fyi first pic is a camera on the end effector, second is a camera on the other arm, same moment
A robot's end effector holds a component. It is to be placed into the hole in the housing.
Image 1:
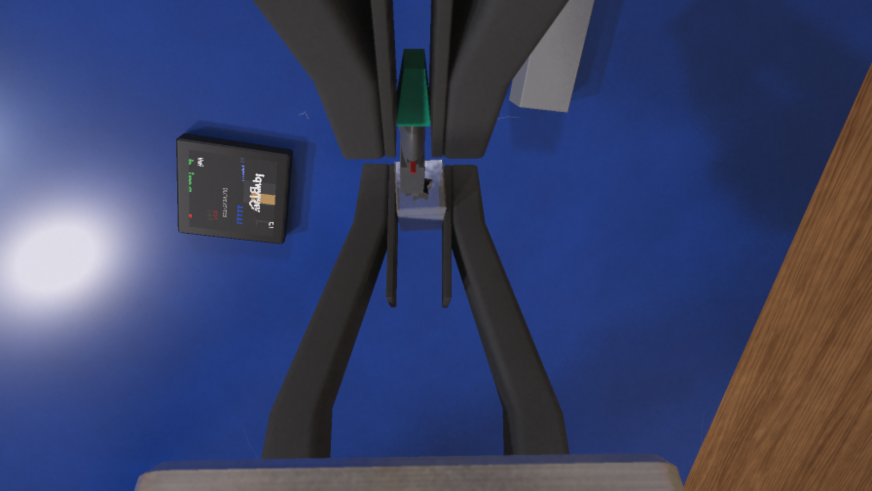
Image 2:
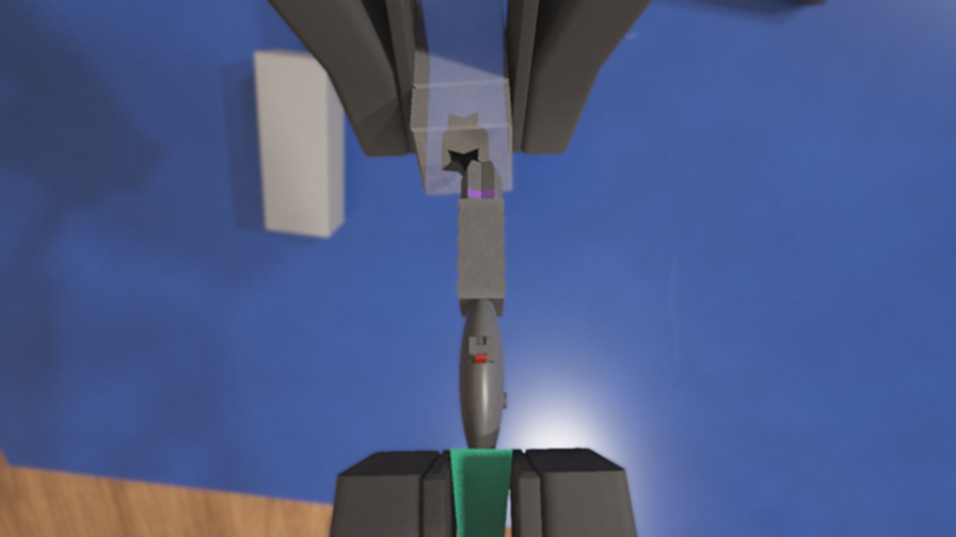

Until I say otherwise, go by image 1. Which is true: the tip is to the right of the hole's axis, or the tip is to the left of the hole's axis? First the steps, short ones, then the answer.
Tip at (411, 190), hole at (420, 184)
Gap along the axis ≈ 3.0 mm
Pushed straight in, it lands at (411, 193)
Its miss has a component of 8.3 px left
Scale that way ≈ 3.79 px/mm
Offset = 8.3 / 3.79 = 2.2 mm
So: left

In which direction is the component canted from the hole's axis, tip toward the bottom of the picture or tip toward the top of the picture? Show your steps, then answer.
Tip at (411, 190)
30 mm back along its center line: (412, 125)
If it were straight, that would be at (409, 151)
The difference has a component of 27.1 px toward the top of the picture
At about 4.82 px/mm, that's 27.1 / 4.82 = 5.6 mm
Its back end leans asin(5.6 / 30) = 11° that way, so its tip points toward the bottom of the picture
So: down

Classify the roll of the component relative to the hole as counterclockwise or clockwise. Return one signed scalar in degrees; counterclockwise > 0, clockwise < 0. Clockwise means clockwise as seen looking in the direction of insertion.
-2

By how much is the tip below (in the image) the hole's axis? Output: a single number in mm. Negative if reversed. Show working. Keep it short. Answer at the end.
Tip at (411, 190), hole at (420, 184)
Gap along the axis ≈ 3.0 mm
Pushed straight in, it lands at (411, 193)
Its miss has a component of 9.4 px toward the bottom of the picture
Scale that way ≈ 3.69 px/mm
Offset = 9.4 / 3.69 = 2.5 mm
So: 2.5
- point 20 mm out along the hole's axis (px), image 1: (420, 160)
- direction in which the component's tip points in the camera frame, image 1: [-0.06, 0.33, 0.94]
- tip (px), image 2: (481, 167)
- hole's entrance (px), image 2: (464, 163)
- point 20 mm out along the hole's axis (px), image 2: (466, 288)
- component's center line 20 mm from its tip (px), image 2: (481, 313)
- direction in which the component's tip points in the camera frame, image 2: [0.00, -0.93, 0.36]
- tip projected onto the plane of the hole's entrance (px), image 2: (480, 150)

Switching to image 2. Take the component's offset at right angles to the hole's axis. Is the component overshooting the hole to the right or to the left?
right
